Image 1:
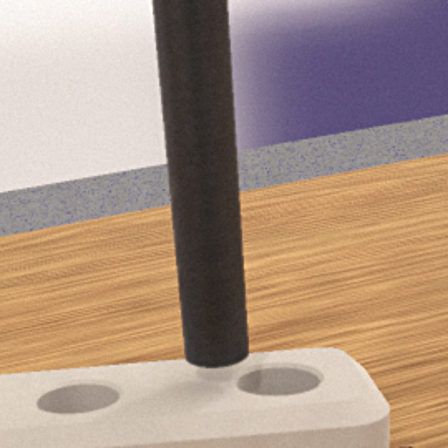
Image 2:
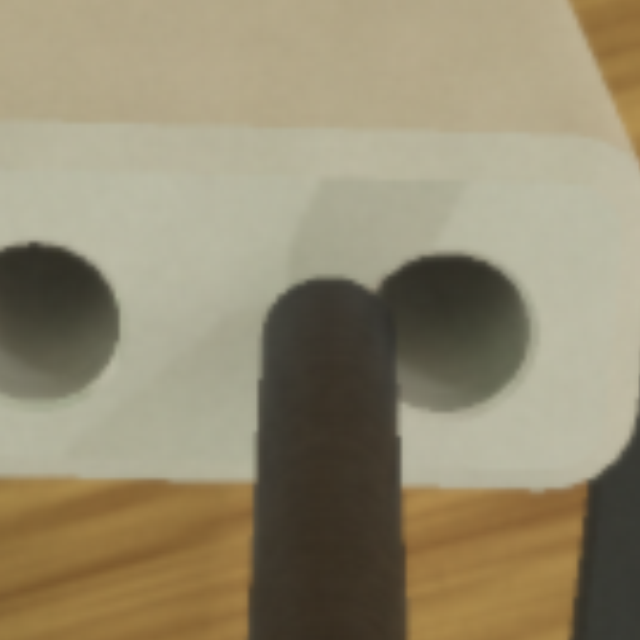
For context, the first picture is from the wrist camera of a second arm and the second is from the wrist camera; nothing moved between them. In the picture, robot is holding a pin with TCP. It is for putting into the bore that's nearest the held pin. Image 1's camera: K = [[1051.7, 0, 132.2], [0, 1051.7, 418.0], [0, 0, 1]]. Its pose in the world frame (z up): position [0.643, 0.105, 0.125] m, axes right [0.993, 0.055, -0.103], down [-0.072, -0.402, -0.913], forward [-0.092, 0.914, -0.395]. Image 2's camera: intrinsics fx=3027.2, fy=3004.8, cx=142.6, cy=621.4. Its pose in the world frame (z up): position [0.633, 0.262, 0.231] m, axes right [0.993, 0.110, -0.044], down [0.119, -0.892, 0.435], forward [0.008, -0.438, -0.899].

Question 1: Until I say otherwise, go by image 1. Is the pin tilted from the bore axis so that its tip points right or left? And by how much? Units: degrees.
1° right
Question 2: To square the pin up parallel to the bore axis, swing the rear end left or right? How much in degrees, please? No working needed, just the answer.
1° right
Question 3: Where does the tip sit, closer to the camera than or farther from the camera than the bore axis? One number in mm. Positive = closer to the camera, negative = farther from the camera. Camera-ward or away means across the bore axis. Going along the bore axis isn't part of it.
-0.1
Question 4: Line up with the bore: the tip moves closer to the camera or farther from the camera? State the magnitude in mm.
0.1 mm closer
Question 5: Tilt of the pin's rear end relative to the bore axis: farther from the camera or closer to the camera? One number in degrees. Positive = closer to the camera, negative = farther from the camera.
5
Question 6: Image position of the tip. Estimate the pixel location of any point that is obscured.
(217, 354)
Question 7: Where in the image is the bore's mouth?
(277, 378)
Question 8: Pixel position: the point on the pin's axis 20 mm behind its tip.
(202, 166)
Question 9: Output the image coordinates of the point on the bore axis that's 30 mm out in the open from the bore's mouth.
(270, 83)
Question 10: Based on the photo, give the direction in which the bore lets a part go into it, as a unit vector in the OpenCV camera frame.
[0.08, 0.92, 0.39]
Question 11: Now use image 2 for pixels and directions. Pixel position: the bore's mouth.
(445, 336)
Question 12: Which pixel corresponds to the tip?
(328, 337)
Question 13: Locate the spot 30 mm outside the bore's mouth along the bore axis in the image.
(495, 579)
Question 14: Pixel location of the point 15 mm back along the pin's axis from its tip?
(328, 473)
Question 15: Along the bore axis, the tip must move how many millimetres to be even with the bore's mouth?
3.0 mm
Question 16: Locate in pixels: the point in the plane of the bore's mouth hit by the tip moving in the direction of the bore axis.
(326, 317)
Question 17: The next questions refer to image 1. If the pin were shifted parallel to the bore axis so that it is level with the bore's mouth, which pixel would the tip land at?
(218, 380)
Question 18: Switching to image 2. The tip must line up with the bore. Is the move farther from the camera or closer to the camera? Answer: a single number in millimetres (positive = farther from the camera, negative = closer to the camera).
2.1
